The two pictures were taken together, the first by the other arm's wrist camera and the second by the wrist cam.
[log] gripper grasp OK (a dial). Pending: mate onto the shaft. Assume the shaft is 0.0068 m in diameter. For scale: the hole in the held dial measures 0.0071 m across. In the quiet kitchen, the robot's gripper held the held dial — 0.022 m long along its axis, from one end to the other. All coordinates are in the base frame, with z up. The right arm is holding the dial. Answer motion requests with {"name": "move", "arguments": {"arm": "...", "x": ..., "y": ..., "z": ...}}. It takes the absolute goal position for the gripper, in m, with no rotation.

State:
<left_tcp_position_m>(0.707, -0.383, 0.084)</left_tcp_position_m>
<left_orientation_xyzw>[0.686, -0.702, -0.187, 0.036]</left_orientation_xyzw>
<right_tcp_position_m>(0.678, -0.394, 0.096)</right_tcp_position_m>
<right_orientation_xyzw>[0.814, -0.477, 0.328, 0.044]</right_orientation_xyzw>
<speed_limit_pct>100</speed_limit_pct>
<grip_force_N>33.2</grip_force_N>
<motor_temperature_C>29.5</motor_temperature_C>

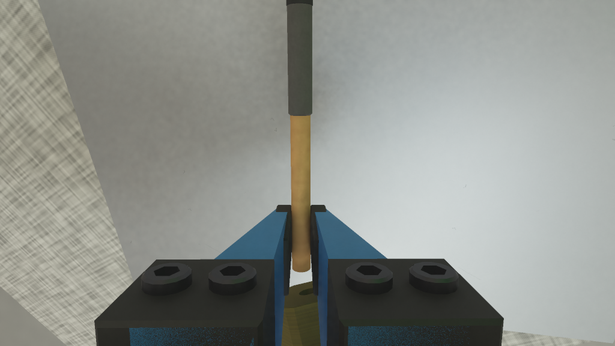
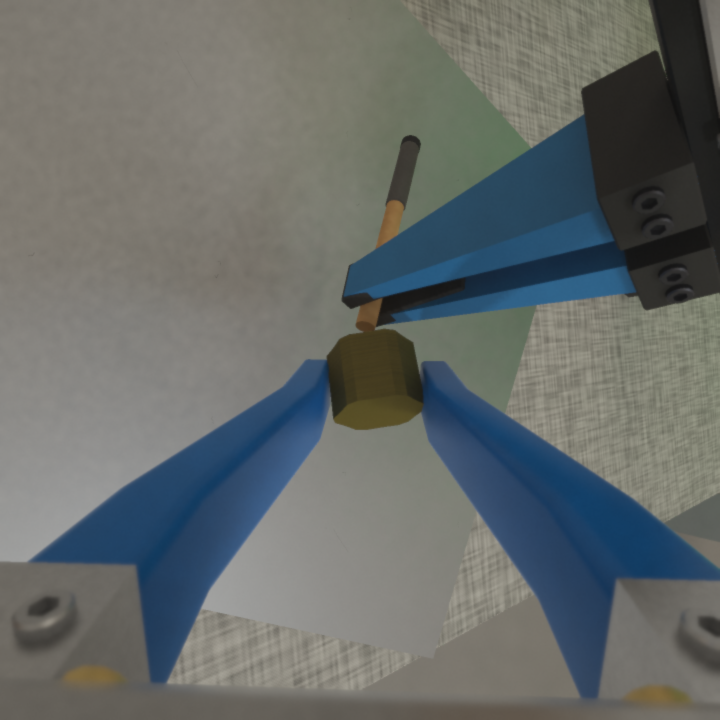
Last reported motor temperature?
29.5 C

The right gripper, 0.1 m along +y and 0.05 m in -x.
{"name": "move", "arguments": {"arm": "right", "x": 0.628, "y": -0.294, "z": 0.096}}
